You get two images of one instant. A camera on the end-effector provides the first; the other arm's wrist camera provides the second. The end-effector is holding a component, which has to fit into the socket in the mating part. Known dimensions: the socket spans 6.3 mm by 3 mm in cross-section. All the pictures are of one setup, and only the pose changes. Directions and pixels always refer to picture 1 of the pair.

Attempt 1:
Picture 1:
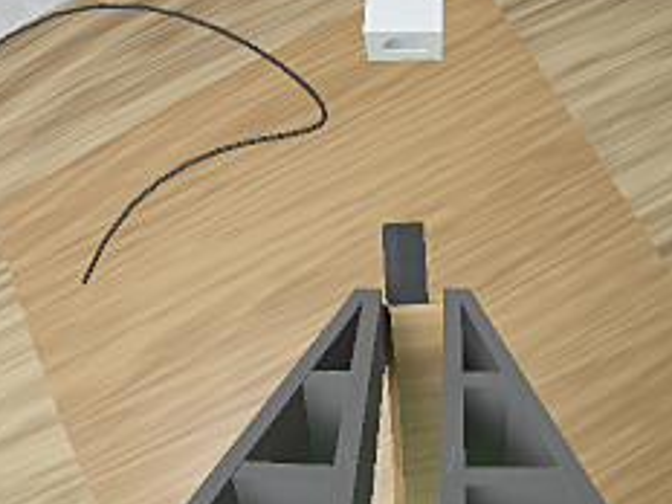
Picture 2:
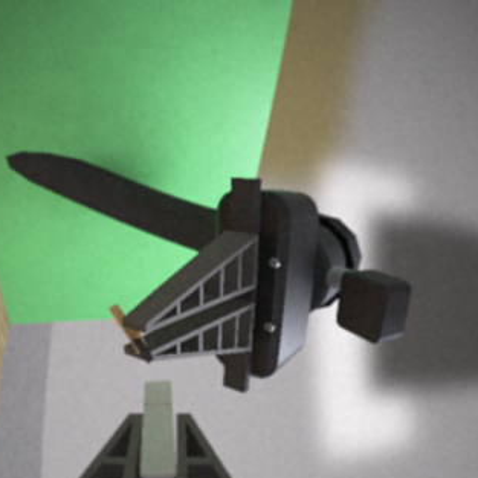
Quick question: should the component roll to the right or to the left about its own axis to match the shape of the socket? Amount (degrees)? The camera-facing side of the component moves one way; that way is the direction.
left, 22°

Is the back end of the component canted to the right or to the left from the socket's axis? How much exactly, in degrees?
right, 5°

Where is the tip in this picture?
(406, 222)

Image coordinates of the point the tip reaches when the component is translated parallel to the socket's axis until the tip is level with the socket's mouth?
(411, 58)

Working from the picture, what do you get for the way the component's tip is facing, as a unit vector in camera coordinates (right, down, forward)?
[-0.06, -1.00, 0.05]

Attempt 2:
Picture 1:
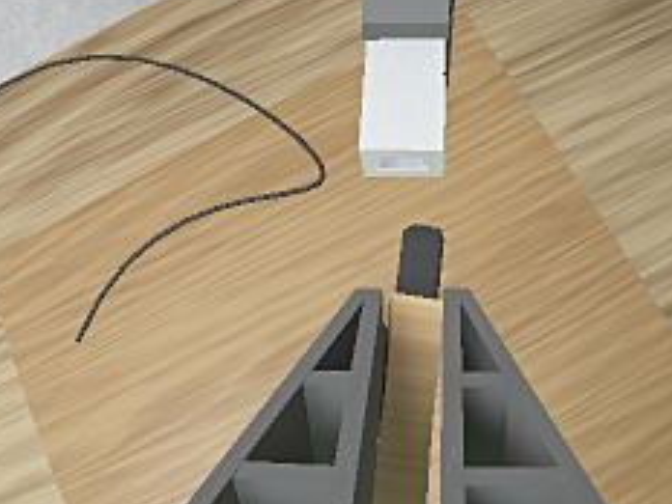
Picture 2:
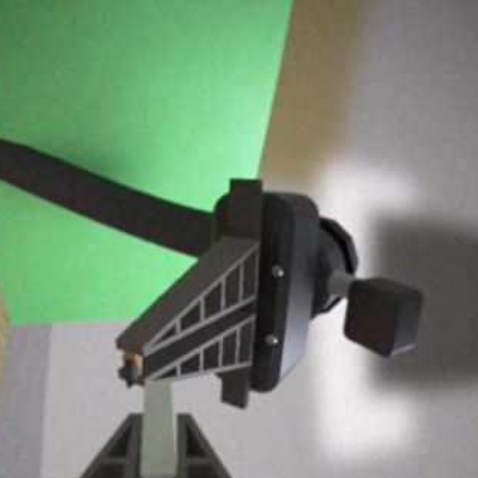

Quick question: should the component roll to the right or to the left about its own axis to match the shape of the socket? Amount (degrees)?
left, 13°

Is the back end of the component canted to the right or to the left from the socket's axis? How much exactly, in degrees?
left, 5°

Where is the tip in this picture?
(425, 229)

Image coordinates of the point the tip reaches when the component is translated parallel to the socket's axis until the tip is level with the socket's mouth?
(426, 192)

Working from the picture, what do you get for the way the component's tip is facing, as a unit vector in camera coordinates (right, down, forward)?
[0.09, -0.89, 0.45]

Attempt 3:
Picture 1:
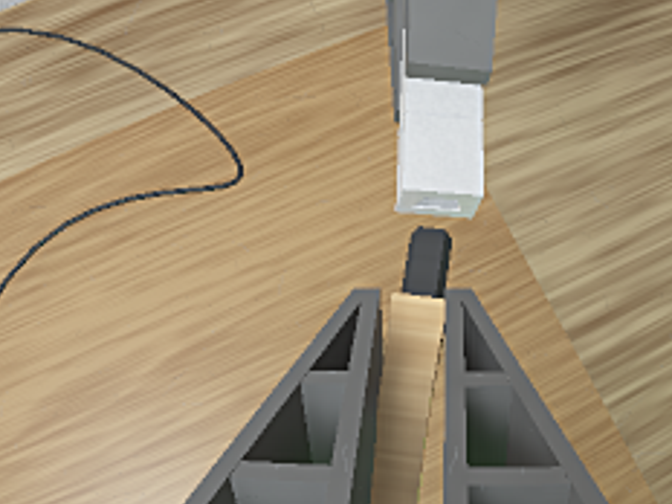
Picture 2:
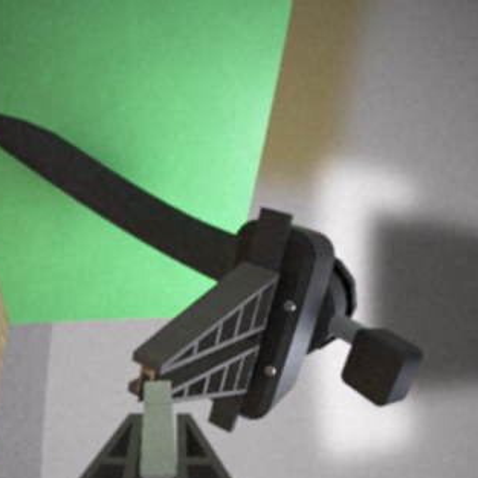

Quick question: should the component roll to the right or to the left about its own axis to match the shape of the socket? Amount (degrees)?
right, 11°

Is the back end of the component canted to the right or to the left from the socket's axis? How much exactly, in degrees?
left, 7°

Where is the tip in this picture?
(431, 232)

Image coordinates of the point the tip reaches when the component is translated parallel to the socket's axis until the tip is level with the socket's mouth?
(431, 217)

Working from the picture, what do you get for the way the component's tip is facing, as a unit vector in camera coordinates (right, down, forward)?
[0.13, -0.86, 0.50]

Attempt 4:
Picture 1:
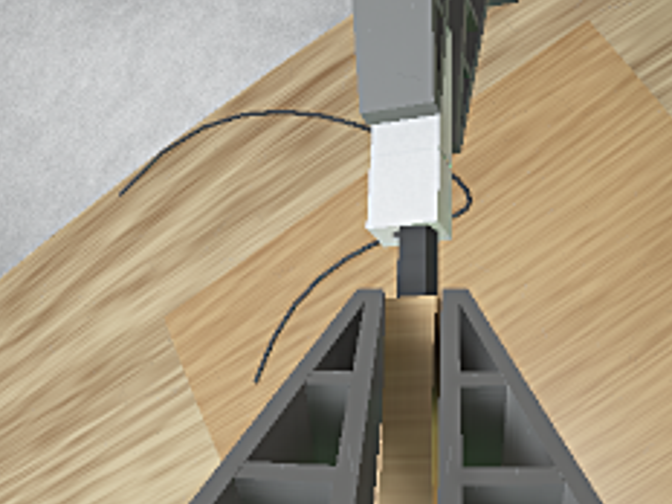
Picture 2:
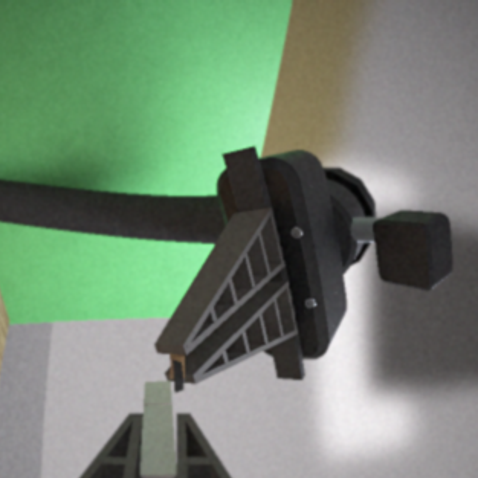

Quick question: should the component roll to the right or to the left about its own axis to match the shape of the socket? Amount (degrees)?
left, 1°

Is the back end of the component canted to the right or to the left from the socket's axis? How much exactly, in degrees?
0°

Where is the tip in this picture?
(415, 228)

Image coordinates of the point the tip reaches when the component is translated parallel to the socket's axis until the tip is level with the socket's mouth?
(415, 215)

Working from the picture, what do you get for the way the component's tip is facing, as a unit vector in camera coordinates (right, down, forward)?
[0.00, -0.90, 0.44]

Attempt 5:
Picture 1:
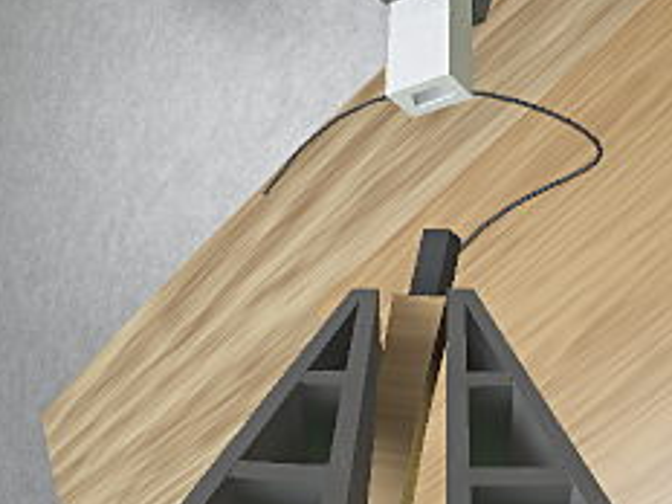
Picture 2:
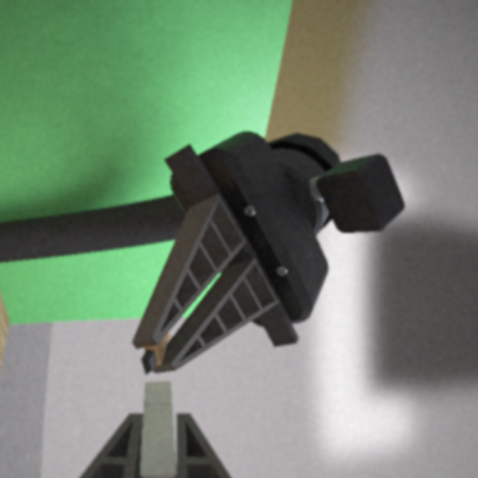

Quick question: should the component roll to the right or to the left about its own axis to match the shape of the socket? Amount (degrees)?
left, 15°

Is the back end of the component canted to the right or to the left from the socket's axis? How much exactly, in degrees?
left, 11°

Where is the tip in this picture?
(439, 233)

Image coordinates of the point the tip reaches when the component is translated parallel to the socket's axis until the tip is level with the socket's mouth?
(440, 108)

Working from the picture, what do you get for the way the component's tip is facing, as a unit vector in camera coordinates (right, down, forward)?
[0.19, -0.84, 0.50]

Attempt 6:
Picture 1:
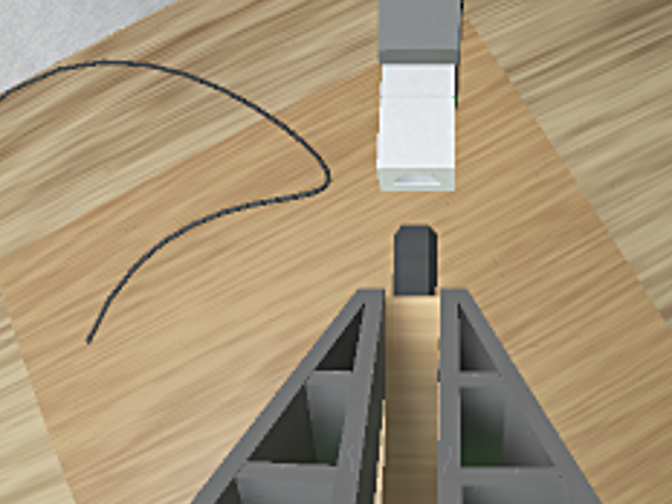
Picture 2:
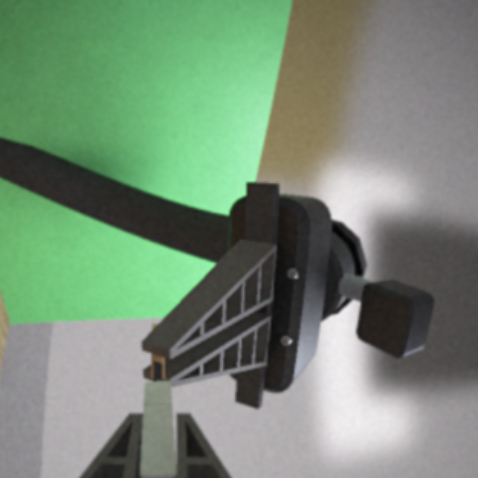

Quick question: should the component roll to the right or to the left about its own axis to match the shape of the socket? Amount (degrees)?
0°

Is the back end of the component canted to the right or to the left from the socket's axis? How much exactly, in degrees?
0°

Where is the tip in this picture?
(415, 228)

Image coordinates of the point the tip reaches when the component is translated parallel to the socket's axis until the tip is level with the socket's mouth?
(416, 180)

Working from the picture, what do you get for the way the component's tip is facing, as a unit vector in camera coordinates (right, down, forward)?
[0.00, -0.90, 0.44]
